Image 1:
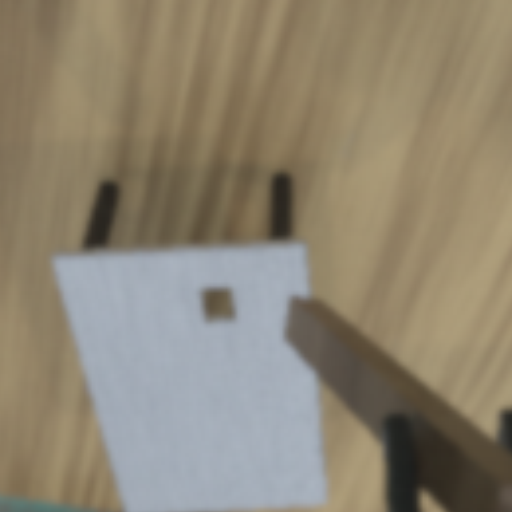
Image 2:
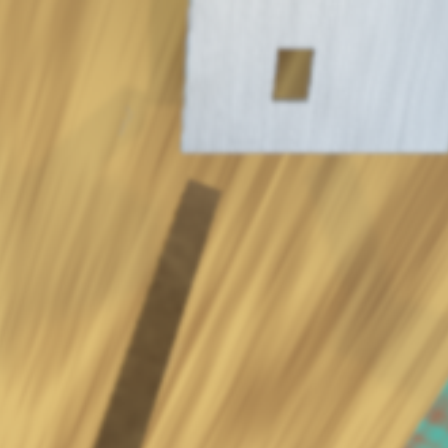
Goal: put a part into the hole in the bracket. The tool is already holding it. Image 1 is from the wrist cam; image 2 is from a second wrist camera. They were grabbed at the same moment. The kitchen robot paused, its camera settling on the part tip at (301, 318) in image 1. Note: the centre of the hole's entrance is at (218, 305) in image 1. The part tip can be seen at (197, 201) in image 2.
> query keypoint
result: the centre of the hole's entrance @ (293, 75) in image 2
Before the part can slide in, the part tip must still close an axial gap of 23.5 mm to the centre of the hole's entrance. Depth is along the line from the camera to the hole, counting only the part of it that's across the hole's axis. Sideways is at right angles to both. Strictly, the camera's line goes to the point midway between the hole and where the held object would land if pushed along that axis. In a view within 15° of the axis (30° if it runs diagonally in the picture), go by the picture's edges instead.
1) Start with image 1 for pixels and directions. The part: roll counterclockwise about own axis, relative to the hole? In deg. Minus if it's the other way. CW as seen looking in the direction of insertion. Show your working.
Across its tip, its midline runs from (298, 340) to (305, 297)
Matched to the hole, that would run from (304, 339) to (298, 297)
So it's rolled about 16° clockwise
Final answer: -16

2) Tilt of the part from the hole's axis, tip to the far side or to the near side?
Far side

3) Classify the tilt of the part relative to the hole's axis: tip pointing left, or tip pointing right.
Left

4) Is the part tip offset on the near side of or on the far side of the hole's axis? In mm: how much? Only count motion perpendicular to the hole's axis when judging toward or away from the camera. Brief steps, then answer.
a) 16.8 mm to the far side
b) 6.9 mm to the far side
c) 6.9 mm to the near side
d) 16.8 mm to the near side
Image 1: tip at (301, 318), hole at (218, 305)
Image 2: tip at (197, 201), hole at (293, 75)
Let g be the gap along the axis, d the offset away from image 1's camera, and s the offset to the right in image 1
s ≈ 15.7 mm
In image 1 it looks 0.8 mm out along the axis: 0.62 g + 0.78 d - 0.05 s = 0.8
In image 2 it looks 4.4 mm out along the axis: 0.28 g - 0.58 d - 0.76 s = 4.4
Solving: g = 23.6 mm, d = -16.8 mm
Final answer: d
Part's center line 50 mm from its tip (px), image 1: (398, 409)
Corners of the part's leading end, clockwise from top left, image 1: (289, 295), (320, 298), (313, 341), (282, 338)
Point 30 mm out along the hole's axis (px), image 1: (208, 408)
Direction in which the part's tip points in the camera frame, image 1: [-0.34, -0.27, 0.90]
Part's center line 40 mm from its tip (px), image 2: (132, 398)
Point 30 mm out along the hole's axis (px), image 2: (330, 121)
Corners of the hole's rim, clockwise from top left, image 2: (277, 49), (315, 49), (308, 101), (271, 101)
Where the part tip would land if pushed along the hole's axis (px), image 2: (186, 158)
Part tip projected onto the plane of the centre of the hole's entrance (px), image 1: (301, 242)
